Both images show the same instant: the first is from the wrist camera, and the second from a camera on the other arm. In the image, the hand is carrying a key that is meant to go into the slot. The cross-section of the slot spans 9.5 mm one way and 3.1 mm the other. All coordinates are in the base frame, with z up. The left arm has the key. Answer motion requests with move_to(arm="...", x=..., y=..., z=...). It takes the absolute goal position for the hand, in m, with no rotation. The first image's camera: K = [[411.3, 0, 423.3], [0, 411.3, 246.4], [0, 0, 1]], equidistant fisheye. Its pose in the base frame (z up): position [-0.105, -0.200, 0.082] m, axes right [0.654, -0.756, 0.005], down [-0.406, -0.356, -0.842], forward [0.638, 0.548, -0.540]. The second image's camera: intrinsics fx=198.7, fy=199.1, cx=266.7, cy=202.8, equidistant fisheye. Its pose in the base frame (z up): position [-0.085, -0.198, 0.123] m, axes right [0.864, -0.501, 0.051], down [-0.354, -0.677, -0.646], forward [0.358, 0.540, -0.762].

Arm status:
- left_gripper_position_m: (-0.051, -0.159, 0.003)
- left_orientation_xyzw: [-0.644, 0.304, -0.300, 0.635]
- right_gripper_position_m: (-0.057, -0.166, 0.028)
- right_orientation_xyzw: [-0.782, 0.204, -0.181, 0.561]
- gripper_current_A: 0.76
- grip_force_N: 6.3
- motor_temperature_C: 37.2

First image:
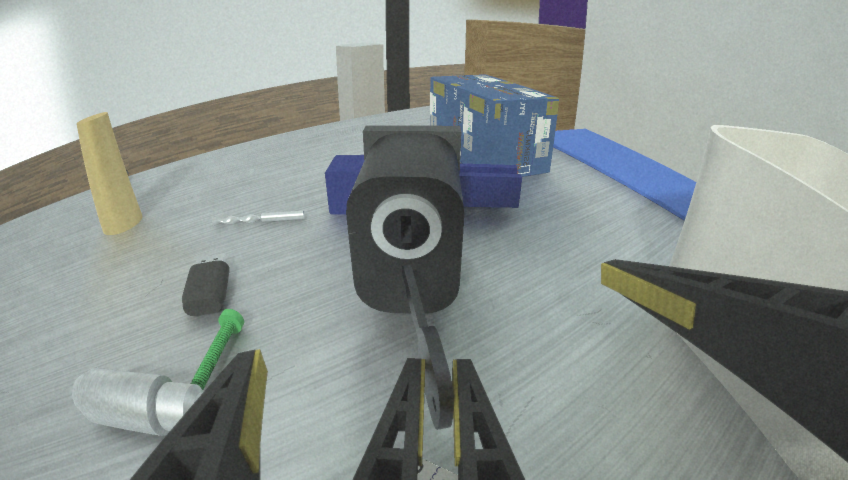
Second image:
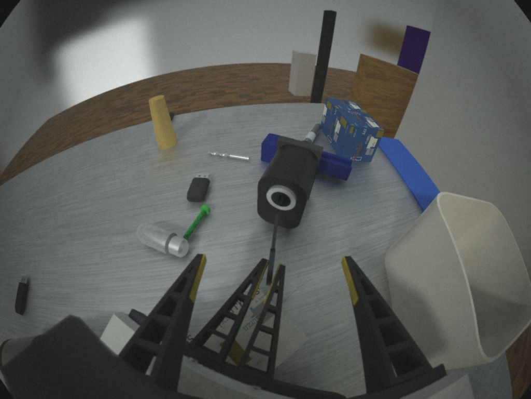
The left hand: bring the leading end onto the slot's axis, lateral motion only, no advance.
move_to(arm="left", x=-0.051, y=-0.159, z=0.014)
